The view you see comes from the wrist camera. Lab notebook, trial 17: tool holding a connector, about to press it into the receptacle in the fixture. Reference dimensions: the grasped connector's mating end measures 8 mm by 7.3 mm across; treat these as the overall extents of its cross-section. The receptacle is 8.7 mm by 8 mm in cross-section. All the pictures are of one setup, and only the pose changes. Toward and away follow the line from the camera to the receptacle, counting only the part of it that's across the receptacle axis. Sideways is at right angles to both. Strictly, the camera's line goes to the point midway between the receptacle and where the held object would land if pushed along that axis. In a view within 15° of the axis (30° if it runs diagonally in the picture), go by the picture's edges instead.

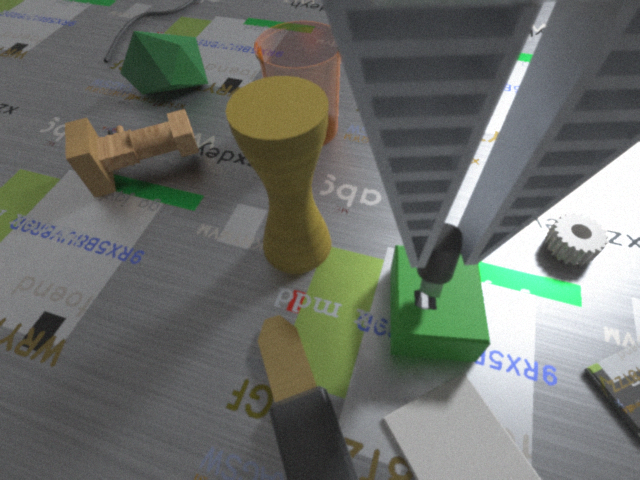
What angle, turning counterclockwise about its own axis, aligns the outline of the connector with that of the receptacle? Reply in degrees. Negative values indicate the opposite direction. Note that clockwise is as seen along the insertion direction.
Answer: +12
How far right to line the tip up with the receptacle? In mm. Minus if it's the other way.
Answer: -0.3
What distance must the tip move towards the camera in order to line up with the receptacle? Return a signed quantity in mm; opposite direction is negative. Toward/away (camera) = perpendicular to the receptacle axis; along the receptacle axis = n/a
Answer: +1.7
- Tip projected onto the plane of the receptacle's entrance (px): (427, 295)

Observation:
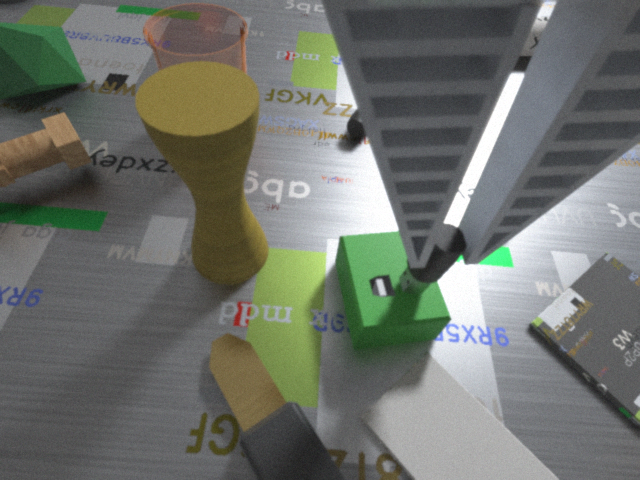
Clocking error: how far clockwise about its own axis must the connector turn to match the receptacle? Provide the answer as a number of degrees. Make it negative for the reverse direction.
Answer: +1
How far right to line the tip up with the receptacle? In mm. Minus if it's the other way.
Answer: -8.7
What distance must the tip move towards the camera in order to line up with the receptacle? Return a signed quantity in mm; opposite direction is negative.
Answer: +5.3
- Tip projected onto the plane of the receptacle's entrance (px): (409, 285)

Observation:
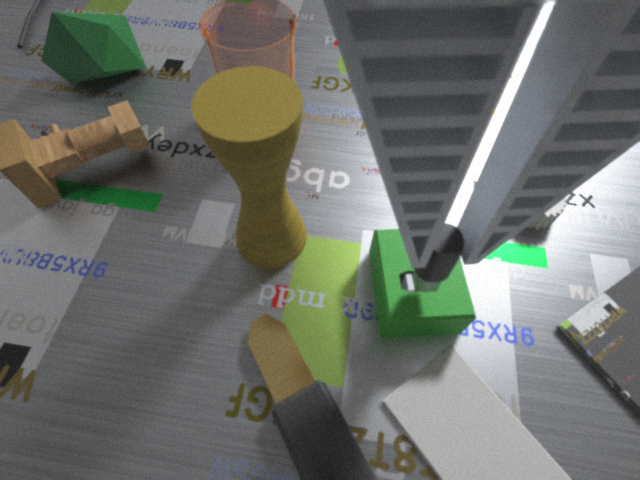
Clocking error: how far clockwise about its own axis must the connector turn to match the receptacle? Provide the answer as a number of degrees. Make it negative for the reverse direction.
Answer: 0
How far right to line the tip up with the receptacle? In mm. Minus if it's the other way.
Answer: -4.4
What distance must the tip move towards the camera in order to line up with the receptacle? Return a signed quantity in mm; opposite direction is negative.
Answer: -1.0
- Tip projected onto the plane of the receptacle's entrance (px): (420, 288)

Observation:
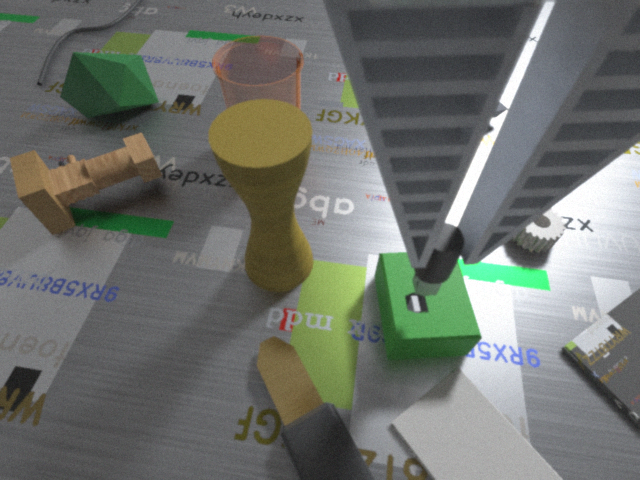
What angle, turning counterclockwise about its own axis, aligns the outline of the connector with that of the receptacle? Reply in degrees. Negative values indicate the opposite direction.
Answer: 0
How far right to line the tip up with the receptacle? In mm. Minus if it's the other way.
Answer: 0.0
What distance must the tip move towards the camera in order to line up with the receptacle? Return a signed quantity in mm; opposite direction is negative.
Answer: 0.0
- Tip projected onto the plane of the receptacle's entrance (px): (416, 302)

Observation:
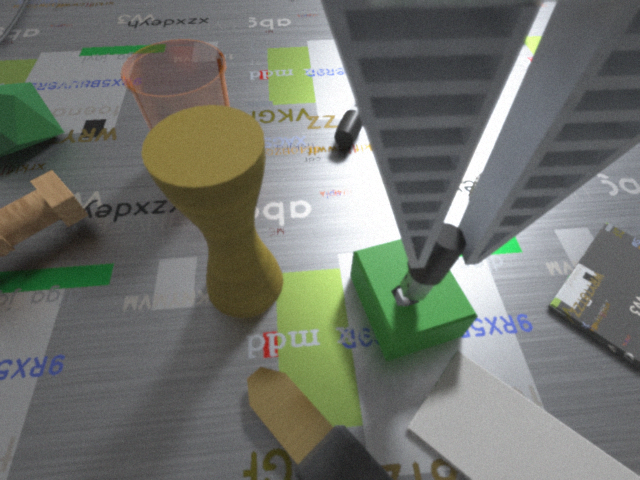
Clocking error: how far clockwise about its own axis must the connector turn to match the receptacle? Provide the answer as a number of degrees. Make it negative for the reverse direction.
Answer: -14
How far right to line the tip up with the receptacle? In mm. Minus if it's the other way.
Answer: -1.5
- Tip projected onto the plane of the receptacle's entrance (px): (408, 295)

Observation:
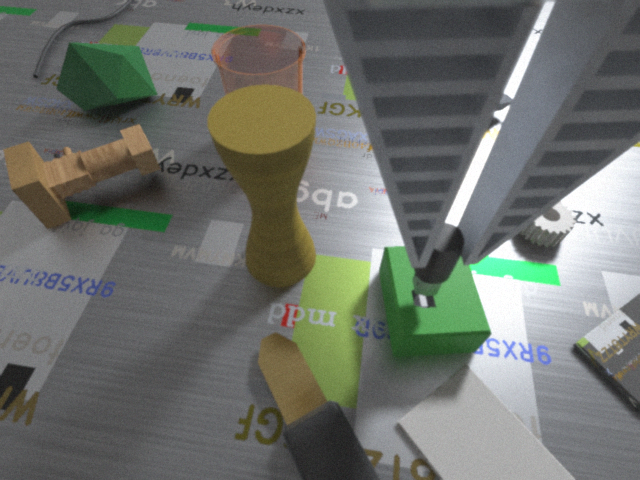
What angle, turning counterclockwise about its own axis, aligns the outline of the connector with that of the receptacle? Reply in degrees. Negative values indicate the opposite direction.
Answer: 0
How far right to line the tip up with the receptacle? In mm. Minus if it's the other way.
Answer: +1.5
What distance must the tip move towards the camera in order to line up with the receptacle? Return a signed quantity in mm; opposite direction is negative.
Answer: +0.2
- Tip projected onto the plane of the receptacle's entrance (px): (419, 295)

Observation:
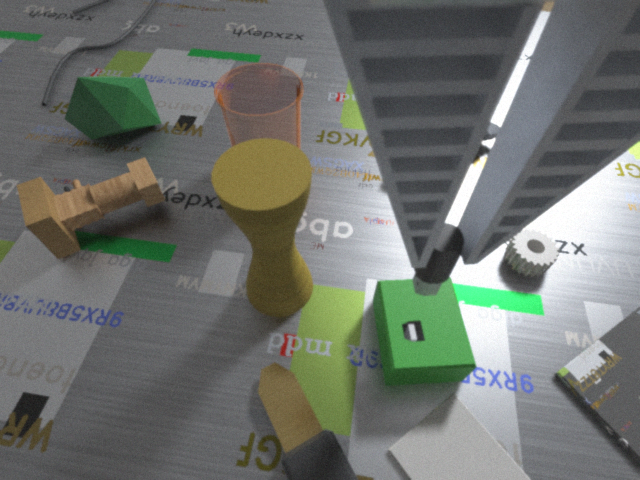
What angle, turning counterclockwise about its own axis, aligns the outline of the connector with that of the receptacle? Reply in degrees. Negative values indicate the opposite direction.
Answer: 0
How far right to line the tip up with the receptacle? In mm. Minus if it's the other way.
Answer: +3.4
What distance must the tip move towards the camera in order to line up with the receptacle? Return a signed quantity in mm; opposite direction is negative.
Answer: +6.3
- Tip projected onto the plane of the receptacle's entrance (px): (411, 314)
